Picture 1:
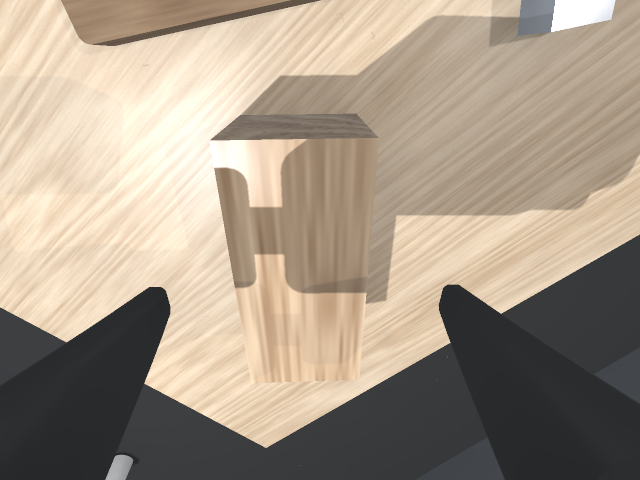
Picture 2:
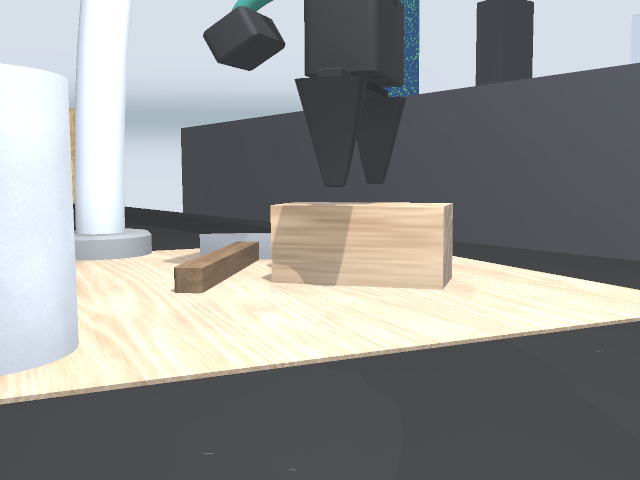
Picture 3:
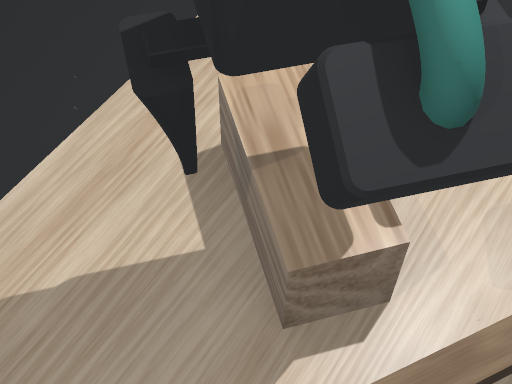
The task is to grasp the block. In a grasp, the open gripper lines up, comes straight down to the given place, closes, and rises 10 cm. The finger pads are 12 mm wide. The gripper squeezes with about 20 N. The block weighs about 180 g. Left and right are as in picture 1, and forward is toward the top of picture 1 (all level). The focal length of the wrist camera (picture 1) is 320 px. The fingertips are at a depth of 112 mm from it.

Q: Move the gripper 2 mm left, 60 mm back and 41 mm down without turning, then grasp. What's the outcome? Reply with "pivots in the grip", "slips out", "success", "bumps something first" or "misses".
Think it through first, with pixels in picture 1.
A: Open fingertips: (218, 337) and (390, 334)
Their height above the table: 23 mm
Way in: clear.
The fingers overlap it by 28 mm from their tips.
Width at the pads: 51 mm
Once gripped, the pads press on it head-on.
Weight: about 180 g
Center of mass: (302, 252), 55 mm horizontally from the middle of where it's gripped
The pads can hold that.
Answer: success

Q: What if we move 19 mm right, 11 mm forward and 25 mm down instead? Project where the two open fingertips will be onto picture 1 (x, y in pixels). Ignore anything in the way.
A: (235, 236) and (470, 236)

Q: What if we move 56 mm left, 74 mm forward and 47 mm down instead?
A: (8, 51) and (279, 57)

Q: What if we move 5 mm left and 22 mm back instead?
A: (169, 345) and (418, 341)

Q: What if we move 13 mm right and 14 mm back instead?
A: (213, 327) and (468, 324)

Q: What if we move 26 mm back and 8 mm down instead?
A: (191, 336) and (421, 333)

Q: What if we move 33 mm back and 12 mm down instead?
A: (197, 341) and (416, 338)

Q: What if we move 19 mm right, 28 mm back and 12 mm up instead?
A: (229, 381) and (490, 376)

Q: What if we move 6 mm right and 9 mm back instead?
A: (192, 319) and (452, 315)
